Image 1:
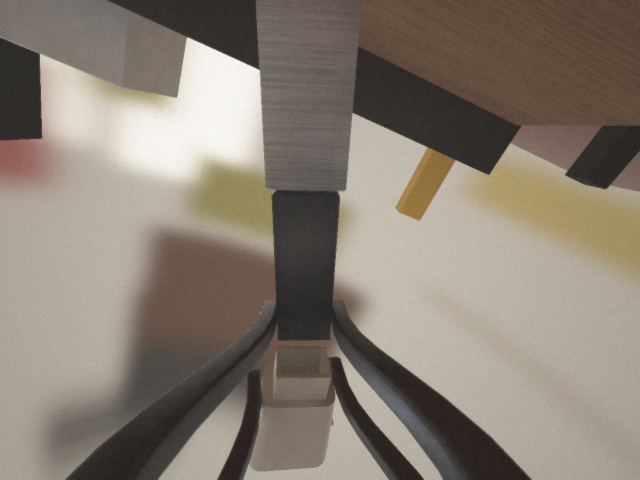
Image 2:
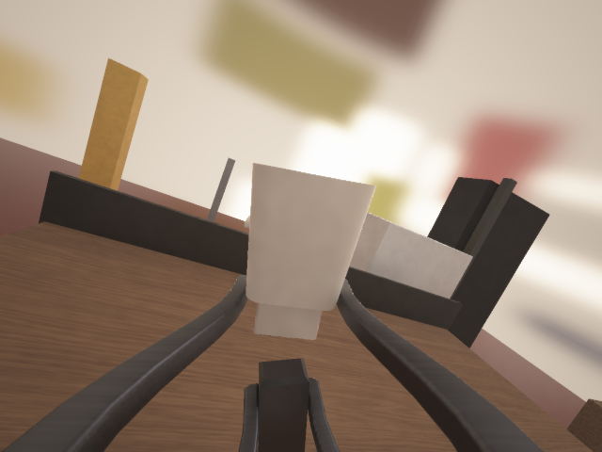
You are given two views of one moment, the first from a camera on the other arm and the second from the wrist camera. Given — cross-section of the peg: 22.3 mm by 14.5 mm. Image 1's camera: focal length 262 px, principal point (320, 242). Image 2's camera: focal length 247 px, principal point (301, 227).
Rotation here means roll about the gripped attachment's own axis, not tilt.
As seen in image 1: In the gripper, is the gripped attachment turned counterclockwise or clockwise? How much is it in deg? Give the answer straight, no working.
clockwise, 4°

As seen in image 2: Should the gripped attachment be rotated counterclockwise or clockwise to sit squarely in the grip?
clockwise

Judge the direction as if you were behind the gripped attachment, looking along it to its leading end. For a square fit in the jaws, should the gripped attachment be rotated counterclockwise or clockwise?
clockwise

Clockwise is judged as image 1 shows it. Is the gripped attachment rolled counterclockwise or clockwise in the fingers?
clockwise
